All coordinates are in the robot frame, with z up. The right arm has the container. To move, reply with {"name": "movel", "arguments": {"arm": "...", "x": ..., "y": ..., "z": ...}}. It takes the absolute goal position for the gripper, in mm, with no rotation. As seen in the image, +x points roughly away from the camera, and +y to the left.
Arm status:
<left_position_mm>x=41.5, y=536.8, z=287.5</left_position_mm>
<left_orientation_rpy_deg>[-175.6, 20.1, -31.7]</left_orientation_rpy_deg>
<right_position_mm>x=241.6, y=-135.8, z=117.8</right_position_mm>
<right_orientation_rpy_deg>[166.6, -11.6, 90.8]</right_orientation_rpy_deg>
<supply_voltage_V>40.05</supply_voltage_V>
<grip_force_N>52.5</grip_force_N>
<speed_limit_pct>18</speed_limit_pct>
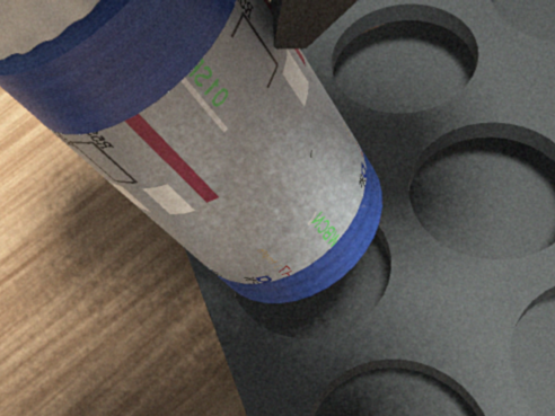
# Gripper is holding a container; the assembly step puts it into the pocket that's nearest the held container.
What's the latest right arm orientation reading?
[166.6, -11.6, 90.8]

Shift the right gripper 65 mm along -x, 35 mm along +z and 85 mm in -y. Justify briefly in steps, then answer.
Now at x=241.6, y=-135.8, z=117.8
Move by x=-65.0, y=-85.0, z=35.0
x: 241.6 - 65.0 = 176.6
y: -135.8 - 85.0 = -220.8
z: 117.8 + 35.0 = 152.8
Answer: {"name": "movel", "arguments": {"arm": "right", "x": 176.6, "y": -220.8, "z": 152.8}}
